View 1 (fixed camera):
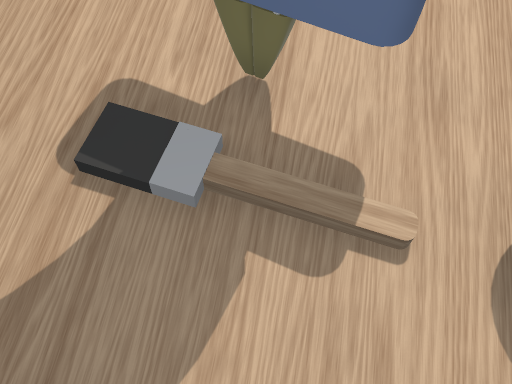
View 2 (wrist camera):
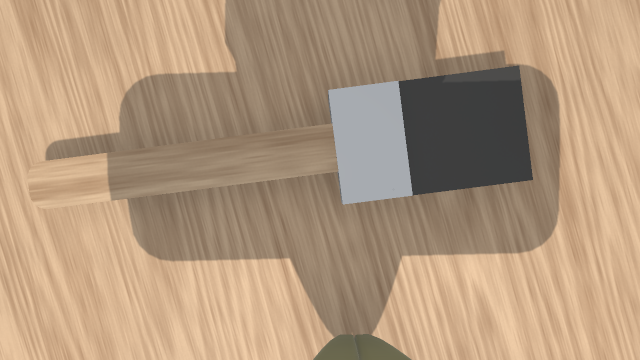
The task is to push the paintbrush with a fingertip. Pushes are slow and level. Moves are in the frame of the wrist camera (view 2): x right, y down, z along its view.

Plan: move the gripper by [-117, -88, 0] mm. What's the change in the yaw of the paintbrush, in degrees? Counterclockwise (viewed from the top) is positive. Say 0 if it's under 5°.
-17

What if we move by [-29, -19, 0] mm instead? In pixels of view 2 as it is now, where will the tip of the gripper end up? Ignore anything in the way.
[279, 299]
